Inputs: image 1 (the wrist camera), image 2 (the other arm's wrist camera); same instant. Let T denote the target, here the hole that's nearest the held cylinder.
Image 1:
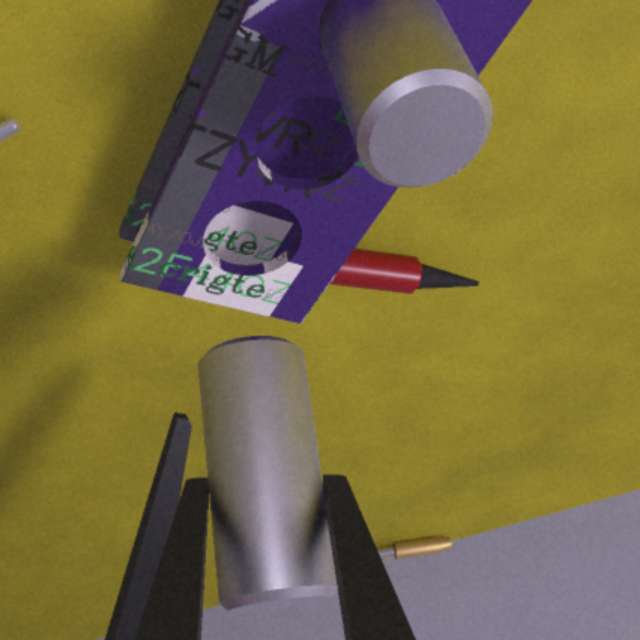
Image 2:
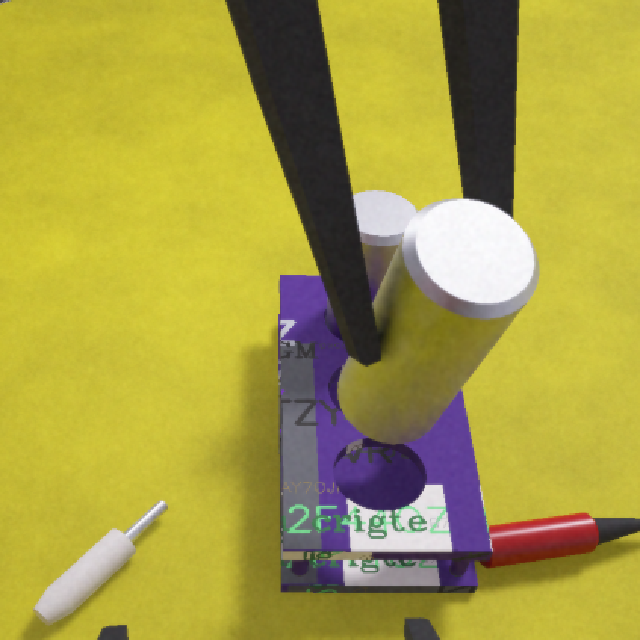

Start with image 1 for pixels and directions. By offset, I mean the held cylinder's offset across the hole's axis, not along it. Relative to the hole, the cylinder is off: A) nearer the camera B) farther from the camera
B

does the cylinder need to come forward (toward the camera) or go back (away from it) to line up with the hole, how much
forward, 3.0 mm

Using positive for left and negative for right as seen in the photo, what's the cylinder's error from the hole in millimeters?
+5.7 mm

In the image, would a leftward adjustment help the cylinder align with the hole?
No

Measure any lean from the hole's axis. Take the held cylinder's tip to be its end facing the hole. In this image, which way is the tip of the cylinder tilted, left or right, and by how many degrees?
Right, 2 degrees

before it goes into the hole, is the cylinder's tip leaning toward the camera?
yes

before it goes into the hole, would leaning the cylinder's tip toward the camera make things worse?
yes

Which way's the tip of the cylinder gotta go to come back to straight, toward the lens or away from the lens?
Away
